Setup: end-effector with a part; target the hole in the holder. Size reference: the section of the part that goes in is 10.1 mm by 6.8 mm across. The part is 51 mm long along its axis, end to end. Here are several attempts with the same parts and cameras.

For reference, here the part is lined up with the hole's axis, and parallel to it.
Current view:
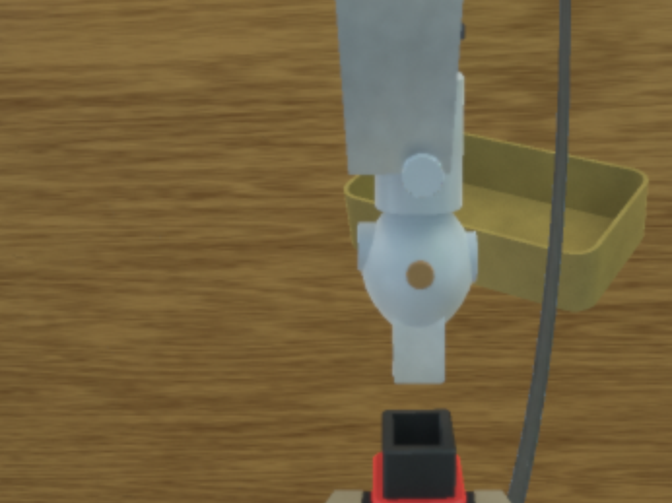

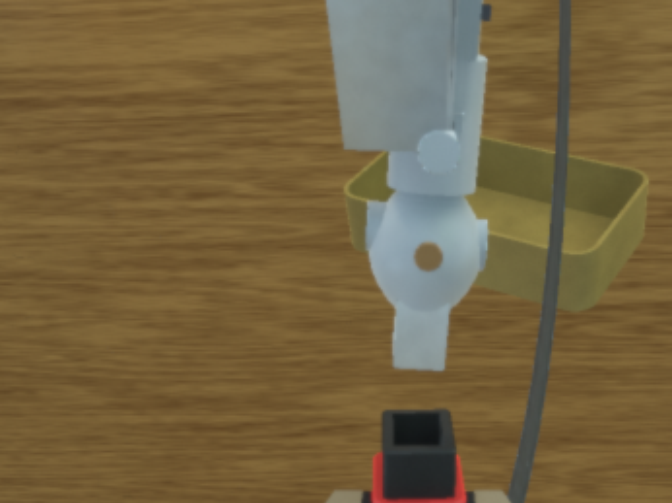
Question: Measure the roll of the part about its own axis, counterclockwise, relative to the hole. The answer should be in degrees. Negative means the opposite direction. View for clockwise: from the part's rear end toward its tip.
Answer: -1

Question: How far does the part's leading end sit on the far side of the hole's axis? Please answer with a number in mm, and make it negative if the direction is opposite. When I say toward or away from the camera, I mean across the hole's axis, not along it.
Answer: -1.6

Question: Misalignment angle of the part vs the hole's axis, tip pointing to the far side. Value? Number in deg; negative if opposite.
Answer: -1

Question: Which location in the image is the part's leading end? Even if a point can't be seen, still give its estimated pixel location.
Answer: x=417, y=356

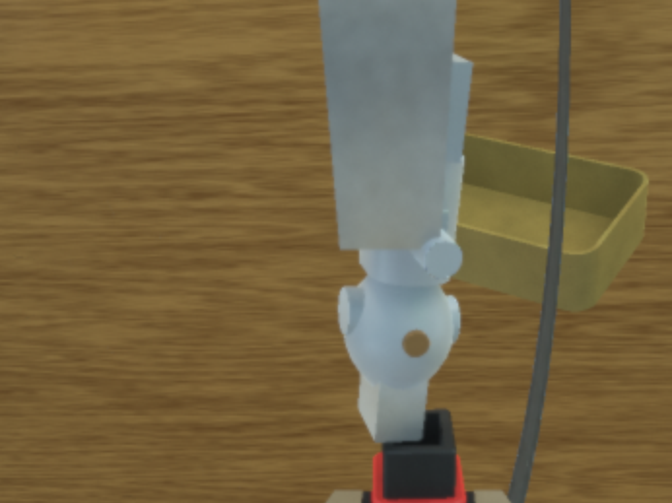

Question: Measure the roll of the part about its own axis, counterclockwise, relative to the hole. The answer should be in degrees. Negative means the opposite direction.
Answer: +14

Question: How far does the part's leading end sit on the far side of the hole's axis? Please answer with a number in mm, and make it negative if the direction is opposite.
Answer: -0.1

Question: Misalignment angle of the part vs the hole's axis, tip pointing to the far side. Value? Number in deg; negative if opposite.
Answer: +2

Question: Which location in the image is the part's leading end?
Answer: x=388, y=425

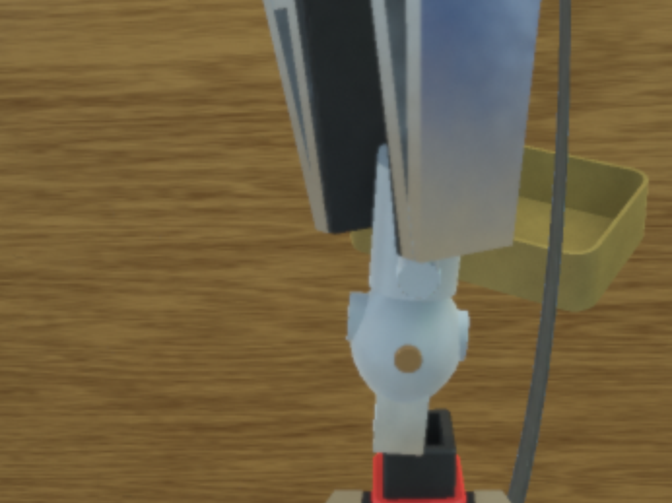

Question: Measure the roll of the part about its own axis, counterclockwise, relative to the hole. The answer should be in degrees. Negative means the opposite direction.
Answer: -1

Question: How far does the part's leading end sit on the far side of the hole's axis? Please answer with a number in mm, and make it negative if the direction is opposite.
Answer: -3.5

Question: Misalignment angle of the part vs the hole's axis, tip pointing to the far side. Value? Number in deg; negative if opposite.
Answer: +5

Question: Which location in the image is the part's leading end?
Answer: x=397, y=434

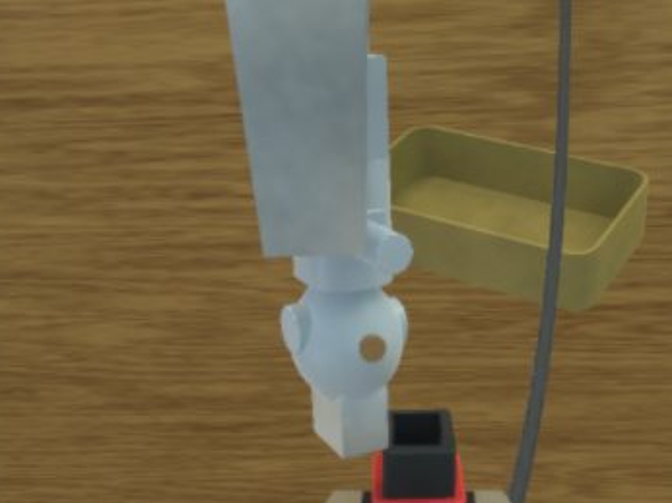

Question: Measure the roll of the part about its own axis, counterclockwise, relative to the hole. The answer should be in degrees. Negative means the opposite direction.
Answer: +26

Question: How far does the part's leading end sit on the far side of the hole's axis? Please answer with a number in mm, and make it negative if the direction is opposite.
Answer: -3.8

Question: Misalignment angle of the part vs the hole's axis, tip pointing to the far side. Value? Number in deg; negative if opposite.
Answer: -2

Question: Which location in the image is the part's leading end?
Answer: x=350, y=440
